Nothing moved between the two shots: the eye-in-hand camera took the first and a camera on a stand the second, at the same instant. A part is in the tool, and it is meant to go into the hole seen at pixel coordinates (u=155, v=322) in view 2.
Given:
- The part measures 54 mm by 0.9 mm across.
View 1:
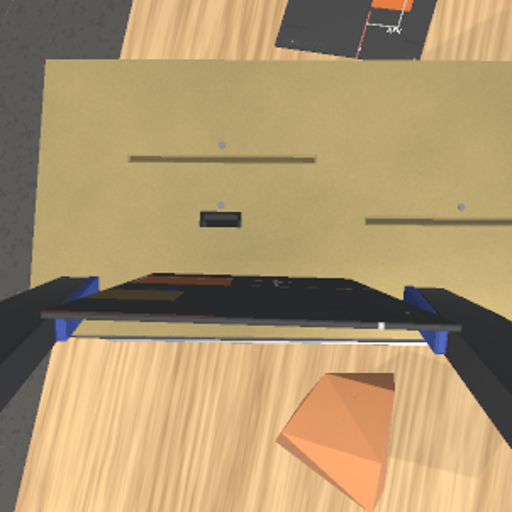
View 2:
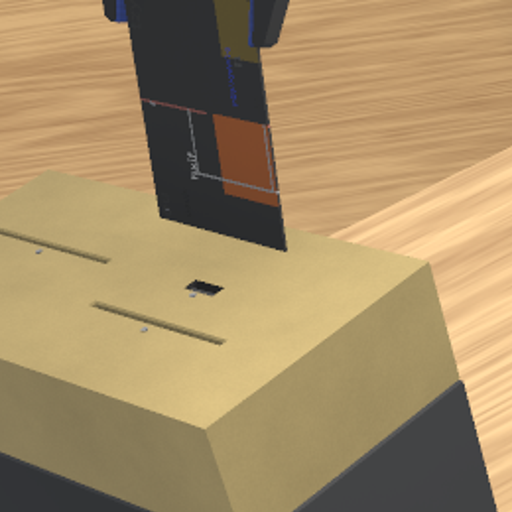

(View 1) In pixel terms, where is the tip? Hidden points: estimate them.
x=251, y=277
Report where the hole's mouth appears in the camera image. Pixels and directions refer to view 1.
x=221, y=158
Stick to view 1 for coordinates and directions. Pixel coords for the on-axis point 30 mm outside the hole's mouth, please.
x=216, y=119
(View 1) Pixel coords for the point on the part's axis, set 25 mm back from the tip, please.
x=251, y=284
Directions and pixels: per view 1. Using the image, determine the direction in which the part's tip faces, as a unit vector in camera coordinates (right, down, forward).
[0.02, -0.02, 1.00]
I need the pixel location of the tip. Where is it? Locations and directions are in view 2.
x=221, y=234
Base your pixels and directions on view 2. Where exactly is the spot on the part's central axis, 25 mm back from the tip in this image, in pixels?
x=208, y=147
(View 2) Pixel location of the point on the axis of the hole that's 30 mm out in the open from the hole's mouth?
x=121, y=224
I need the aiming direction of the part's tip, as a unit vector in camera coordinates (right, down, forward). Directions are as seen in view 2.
[0.13, 0.87, 0.47]
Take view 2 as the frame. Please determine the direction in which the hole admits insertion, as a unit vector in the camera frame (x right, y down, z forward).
[0.26, 0.79, 0.56]
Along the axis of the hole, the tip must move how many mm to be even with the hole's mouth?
5.3 mm
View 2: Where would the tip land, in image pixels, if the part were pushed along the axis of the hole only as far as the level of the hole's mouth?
x=227, y=250
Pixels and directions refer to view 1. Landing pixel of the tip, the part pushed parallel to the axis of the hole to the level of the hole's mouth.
x=251, y=279
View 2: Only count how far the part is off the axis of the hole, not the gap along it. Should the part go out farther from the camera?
No
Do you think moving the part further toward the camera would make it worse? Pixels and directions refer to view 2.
No
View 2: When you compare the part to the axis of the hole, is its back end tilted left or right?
right
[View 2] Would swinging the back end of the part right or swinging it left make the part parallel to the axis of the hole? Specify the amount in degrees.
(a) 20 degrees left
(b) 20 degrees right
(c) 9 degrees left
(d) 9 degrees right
c
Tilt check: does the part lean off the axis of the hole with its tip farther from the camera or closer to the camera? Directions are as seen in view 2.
closer
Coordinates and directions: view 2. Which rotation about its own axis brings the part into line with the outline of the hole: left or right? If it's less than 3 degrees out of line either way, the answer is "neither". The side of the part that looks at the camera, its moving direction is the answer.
neither
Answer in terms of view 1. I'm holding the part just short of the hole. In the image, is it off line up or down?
down
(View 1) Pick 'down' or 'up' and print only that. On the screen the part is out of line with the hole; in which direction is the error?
down
